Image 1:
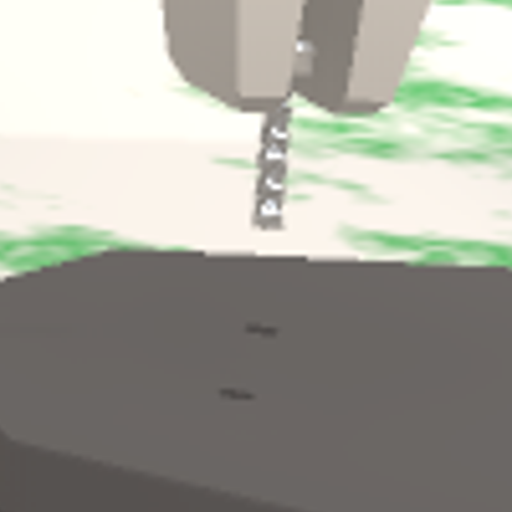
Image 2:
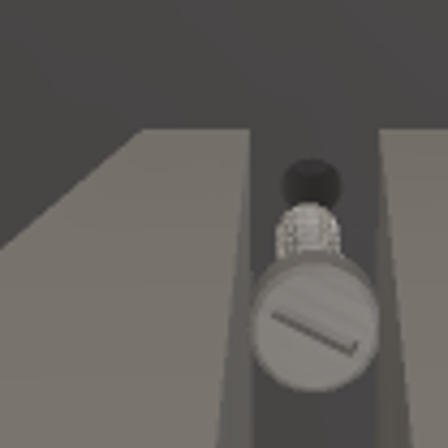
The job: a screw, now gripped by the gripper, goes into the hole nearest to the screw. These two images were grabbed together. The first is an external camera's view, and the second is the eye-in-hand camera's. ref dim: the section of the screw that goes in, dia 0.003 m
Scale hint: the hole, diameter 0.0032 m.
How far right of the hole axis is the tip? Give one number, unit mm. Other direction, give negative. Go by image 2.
-0.2
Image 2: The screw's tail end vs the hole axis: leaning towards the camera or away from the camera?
Towards
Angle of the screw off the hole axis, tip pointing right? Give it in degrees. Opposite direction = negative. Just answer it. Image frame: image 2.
-1
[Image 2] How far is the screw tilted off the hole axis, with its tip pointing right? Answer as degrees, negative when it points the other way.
-1
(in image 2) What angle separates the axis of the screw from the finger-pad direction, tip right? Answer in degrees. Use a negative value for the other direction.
-1
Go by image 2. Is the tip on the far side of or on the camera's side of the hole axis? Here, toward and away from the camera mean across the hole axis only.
Camera's side
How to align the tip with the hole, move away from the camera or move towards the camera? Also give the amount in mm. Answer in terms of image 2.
Away, 1.1 mm
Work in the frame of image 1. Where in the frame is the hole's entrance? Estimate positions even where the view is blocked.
[261, 330]
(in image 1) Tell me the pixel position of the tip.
[266, 228]
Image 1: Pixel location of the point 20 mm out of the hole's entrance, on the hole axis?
[288, 110]
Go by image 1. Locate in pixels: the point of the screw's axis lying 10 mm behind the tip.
[276, 116]
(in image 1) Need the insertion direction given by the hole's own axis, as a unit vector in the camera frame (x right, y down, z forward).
[-0.12, 0.98, 0.16]
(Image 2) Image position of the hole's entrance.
[311, 187]
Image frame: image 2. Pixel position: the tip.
[308, 231]
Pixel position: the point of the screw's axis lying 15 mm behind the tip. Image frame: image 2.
[314, 319]
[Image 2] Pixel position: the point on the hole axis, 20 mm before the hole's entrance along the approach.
[311, 347]
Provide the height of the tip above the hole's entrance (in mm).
9.0 mm
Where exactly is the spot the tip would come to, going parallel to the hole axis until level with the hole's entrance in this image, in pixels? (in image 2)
[308, 166]
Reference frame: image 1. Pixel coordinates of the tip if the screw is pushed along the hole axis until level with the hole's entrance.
[254, 326]
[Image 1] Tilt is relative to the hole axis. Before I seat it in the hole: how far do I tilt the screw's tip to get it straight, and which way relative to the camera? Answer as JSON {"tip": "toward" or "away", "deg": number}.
{"tip": "away", "deg": 7}
